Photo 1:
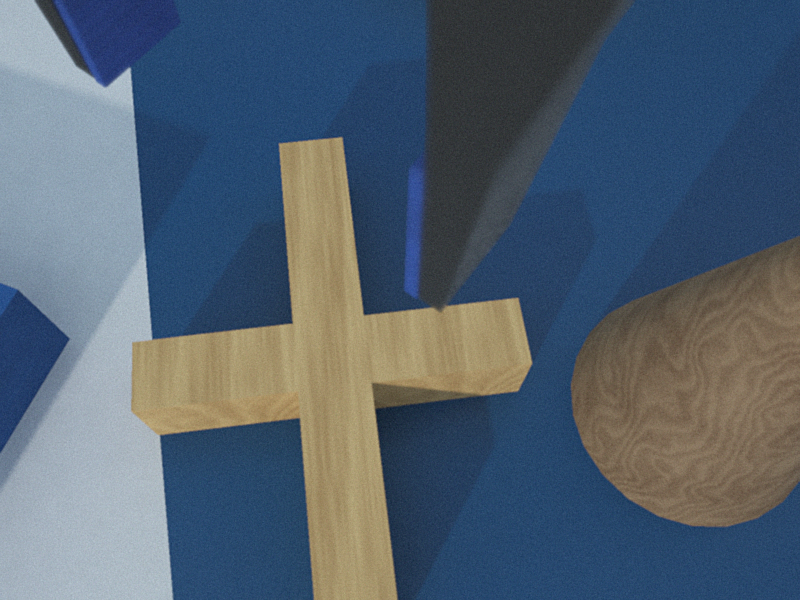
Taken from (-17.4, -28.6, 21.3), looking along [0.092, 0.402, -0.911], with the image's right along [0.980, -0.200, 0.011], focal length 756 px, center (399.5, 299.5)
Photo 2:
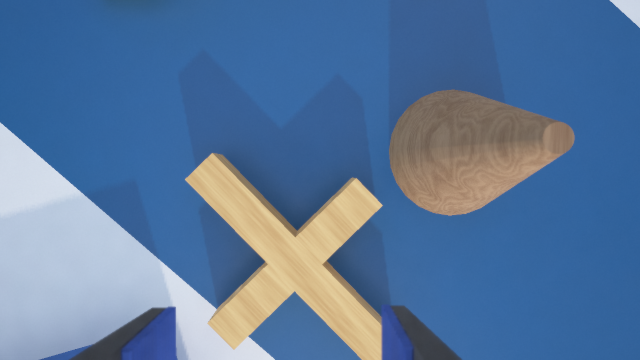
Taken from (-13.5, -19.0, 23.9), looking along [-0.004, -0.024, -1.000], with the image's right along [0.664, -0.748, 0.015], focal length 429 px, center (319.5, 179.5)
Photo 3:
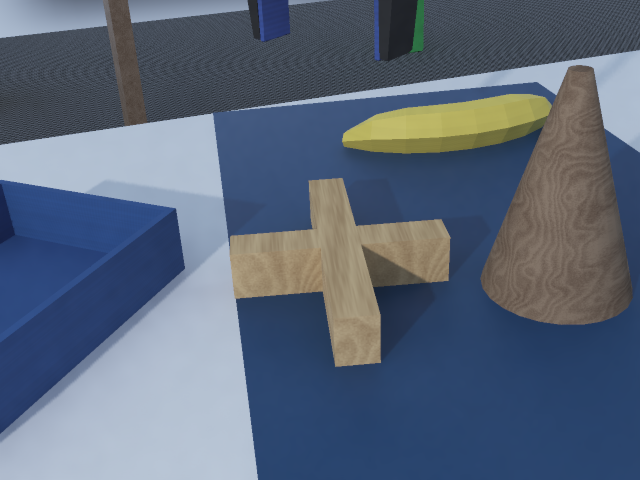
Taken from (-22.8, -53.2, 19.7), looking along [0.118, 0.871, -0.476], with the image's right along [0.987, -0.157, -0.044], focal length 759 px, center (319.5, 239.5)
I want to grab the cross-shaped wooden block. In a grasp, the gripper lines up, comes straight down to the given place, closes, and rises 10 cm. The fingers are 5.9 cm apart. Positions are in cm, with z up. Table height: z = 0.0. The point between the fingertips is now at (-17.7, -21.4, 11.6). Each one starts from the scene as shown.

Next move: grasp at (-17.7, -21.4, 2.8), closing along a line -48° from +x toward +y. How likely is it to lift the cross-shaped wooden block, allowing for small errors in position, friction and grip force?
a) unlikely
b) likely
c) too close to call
a

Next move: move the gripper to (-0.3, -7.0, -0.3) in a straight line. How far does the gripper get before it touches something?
About 20.0 cm

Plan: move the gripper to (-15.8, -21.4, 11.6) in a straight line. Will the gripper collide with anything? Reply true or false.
false

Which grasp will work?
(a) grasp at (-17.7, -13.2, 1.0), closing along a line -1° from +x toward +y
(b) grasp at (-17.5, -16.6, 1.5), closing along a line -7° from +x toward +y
(b)

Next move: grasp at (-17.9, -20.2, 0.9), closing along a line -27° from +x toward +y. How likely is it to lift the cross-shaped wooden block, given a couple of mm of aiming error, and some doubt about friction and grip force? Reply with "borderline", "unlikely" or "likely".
unlikely

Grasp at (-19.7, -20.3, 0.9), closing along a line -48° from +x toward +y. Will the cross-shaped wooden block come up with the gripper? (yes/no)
no

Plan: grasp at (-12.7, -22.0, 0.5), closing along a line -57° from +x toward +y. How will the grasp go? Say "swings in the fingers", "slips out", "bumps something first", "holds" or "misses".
bumps something first
